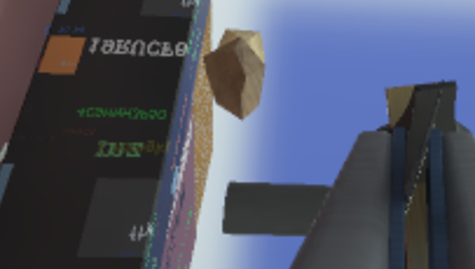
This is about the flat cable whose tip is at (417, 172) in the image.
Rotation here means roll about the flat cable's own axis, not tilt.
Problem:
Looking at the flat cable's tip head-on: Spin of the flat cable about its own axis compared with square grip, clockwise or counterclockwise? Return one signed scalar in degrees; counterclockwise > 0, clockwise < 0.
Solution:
19

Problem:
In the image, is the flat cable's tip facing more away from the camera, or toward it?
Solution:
away

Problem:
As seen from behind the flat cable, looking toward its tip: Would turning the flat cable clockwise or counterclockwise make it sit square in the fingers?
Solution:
counterclockwise

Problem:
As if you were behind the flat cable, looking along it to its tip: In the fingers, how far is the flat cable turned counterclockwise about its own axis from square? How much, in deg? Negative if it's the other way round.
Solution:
-19

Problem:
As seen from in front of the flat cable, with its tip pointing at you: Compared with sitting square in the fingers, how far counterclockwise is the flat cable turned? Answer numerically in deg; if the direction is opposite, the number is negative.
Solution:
19
